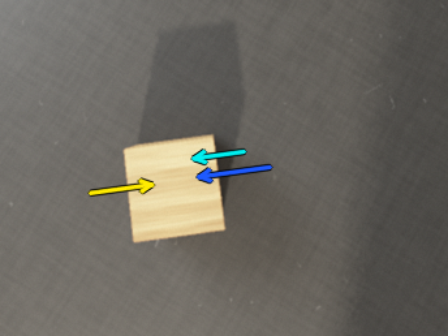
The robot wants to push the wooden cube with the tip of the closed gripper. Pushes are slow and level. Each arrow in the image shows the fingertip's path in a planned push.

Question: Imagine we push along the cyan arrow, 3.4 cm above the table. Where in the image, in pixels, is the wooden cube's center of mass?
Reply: (176, 183)

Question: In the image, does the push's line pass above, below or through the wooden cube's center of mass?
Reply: Above it

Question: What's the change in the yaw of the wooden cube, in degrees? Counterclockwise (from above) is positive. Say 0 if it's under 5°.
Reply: 15
